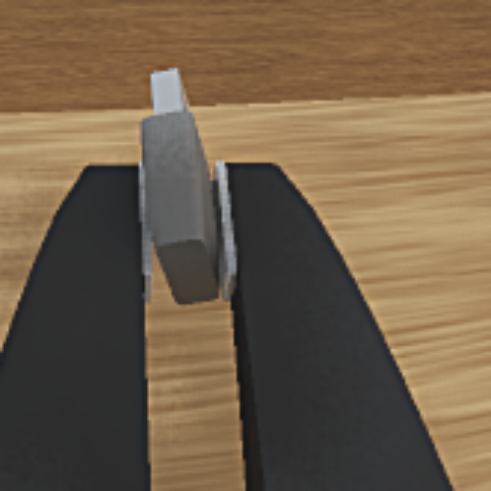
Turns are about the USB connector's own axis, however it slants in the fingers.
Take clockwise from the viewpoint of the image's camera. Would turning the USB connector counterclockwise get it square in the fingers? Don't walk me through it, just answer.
No

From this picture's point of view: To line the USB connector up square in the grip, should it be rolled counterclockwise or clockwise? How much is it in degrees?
Clockwise, 15°

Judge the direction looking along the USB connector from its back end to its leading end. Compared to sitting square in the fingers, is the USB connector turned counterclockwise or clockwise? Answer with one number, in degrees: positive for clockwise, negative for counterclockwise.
-15
